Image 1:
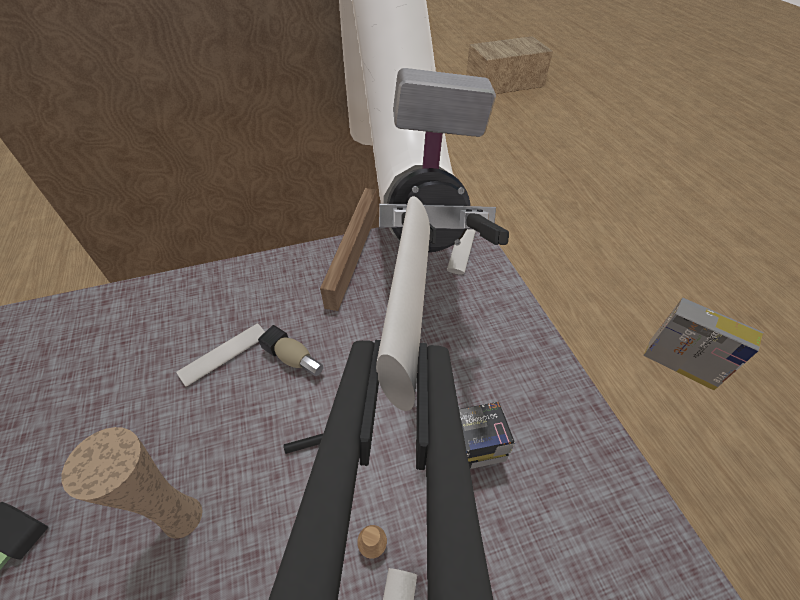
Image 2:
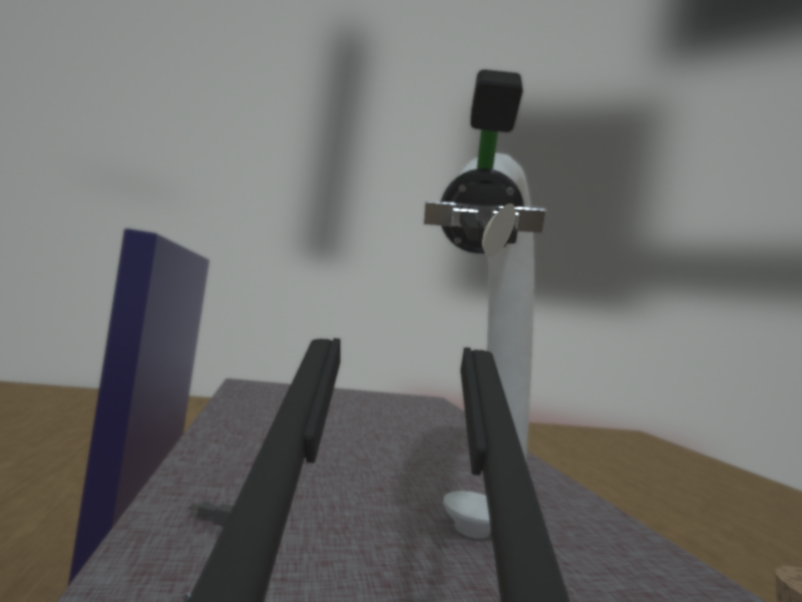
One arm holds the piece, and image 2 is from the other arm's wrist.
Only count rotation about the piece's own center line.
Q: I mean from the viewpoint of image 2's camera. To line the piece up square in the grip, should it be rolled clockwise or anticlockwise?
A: anticlockwise
